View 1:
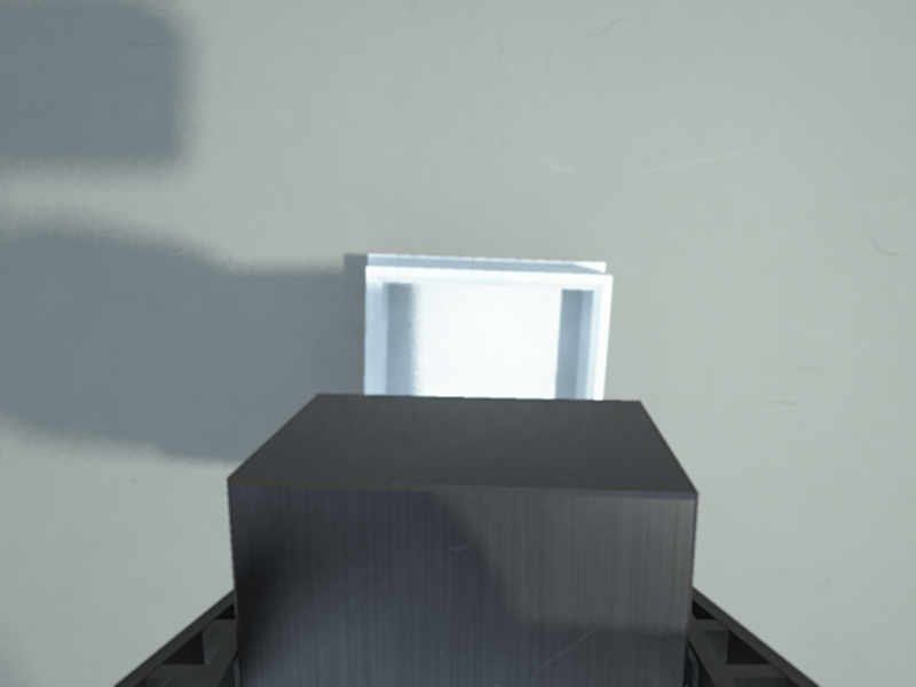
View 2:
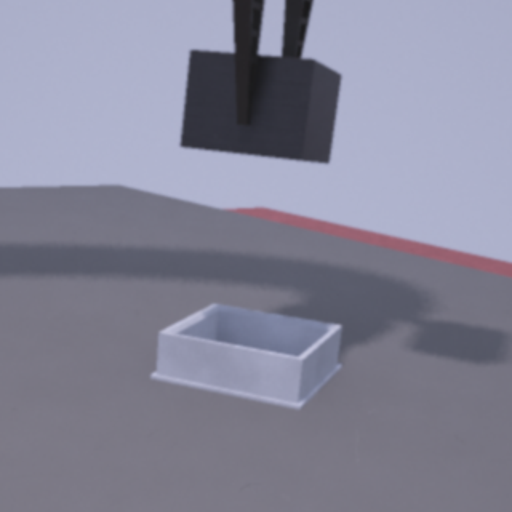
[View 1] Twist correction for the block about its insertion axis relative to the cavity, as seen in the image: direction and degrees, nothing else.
clockwise 2°
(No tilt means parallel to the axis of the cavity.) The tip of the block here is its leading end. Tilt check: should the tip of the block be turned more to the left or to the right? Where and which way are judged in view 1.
left
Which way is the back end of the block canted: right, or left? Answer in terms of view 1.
It's canted left.
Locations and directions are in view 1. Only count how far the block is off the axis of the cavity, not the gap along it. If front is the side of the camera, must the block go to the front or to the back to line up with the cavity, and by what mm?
To the front, 7.0 mm.
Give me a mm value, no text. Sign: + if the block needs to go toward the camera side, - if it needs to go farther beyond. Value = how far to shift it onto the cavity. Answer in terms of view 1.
7.0
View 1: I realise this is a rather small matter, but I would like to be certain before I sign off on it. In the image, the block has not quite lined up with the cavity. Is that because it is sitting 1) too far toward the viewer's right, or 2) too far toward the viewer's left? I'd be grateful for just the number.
2
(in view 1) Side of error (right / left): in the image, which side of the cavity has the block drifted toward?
Left
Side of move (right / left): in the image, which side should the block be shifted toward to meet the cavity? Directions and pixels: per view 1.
Right
